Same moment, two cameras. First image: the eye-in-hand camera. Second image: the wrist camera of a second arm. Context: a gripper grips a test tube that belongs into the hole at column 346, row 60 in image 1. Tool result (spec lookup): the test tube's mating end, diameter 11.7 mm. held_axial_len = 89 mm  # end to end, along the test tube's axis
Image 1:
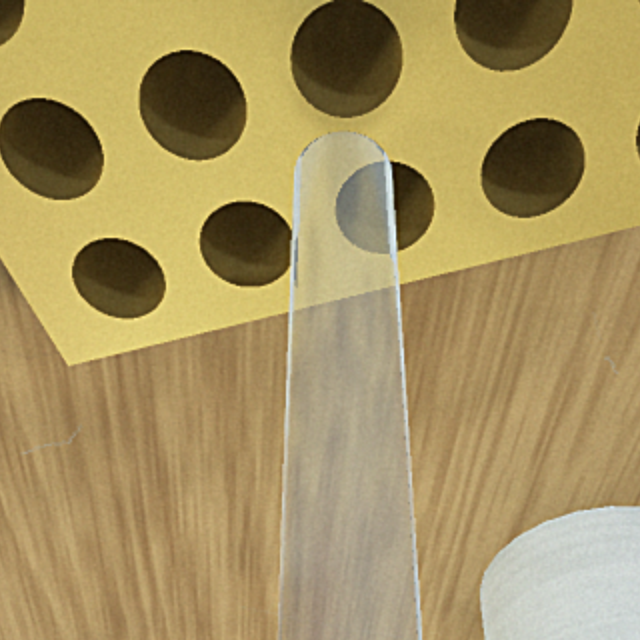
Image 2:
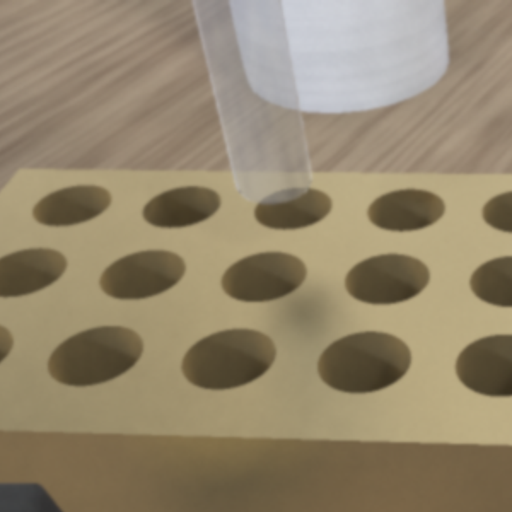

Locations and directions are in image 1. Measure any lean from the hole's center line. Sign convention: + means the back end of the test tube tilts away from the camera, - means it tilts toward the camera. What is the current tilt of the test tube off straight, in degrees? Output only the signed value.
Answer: +3

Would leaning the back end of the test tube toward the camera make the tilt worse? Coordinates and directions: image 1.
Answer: No

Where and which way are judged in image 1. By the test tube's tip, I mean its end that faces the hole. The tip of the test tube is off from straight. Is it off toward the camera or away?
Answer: toward

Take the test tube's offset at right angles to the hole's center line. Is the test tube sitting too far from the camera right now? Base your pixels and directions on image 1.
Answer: Yes
